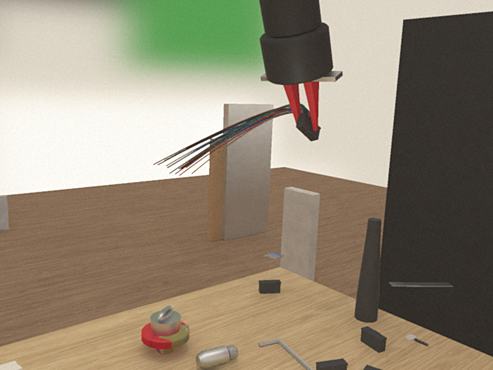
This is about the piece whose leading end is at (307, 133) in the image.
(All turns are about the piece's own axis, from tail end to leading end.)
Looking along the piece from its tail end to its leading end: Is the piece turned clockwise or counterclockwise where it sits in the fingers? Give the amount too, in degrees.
14° clockwise
